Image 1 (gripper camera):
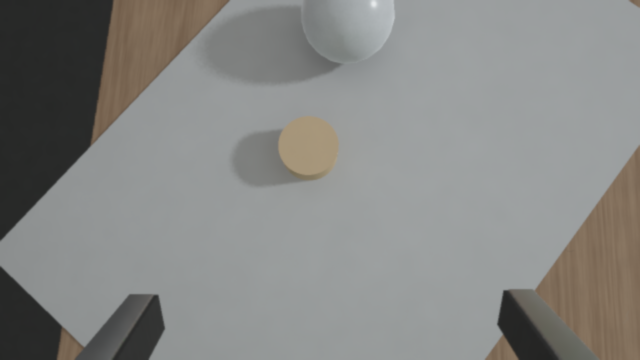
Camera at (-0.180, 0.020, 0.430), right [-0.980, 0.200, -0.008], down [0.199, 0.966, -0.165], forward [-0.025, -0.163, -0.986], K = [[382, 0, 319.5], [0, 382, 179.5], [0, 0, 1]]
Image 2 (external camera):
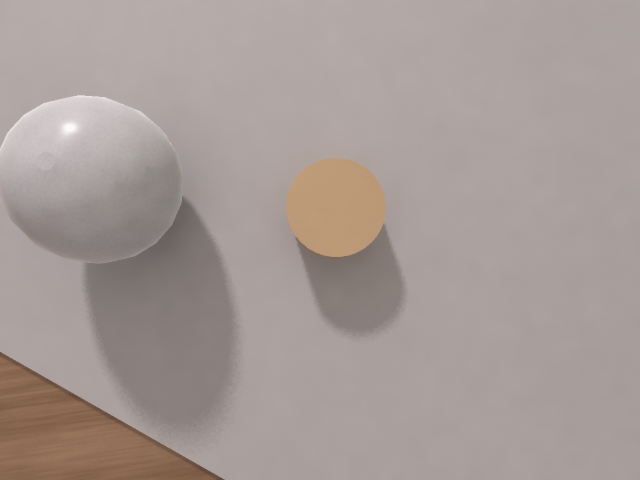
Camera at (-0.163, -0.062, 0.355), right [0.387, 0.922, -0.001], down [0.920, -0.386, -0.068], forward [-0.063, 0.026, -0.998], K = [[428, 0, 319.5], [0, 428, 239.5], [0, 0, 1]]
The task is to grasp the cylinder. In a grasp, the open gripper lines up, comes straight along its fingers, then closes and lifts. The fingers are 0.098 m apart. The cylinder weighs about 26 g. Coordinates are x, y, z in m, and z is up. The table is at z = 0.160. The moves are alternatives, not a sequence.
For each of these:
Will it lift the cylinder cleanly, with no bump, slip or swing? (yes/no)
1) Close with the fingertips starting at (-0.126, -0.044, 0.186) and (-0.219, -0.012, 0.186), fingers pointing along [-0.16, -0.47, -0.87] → no
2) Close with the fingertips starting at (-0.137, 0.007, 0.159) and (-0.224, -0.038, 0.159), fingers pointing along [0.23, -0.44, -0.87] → no
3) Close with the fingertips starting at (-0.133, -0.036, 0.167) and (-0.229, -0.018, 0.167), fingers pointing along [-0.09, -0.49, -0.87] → no
